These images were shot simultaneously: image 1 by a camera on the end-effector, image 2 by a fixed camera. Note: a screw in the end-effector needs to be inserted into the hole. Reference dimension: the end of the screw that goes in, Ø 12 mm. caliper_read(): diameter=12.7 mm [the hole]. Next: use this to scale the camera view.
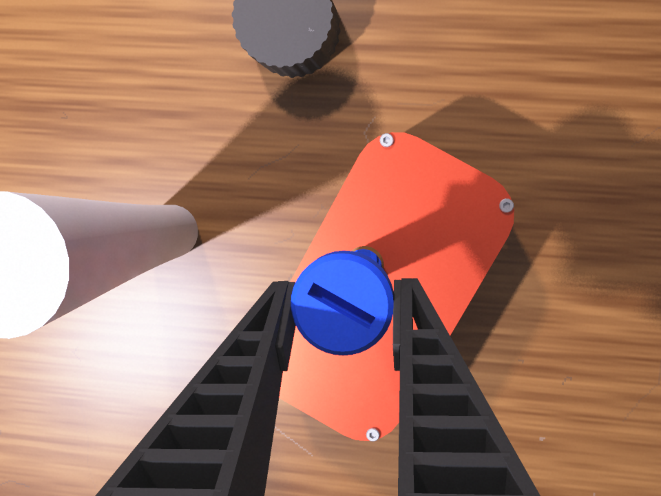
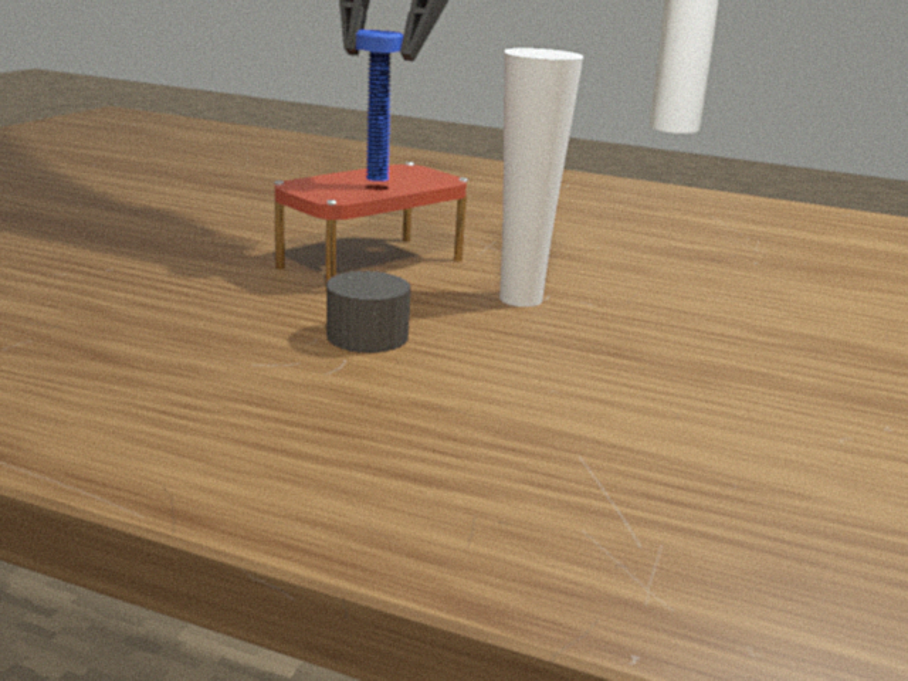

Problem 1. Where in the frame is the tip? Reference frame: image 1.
(363, 267)
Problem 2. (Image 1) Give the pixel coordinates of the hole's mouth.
(364, 265)
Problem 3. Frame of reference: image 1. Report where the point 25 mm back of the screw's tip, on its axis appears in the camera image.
(357, 277)
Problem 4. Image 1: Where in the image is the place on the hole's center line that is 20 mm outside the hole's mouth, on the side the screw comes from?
(359, 273)
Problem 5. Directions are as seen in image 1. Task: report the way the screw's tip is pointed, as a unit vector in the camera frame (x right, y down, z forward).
[0.12, -0.09, 0.99]
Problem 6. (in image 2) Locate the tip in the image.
(377, 179)
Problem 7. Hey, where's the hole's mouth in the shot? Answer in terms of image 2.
(377, 187)
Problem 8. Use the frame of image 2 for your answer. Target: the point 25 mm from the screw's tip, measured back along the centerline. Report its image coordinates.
(378, 129)
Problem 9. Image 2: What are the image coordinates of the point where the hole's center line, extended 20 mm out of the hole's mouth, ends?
(378, 147)
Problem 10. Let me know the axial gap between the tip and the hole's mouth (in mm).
4
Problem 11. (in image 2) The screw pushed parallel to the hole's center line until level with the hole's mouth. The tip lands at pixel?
(376, 187)
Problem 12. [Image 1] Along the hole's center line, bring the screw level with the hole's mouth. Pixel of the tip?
(364, 265)
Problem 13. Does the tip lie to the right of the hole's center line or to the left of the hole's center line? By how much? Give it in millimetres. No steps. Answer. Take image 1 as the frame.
0 mm
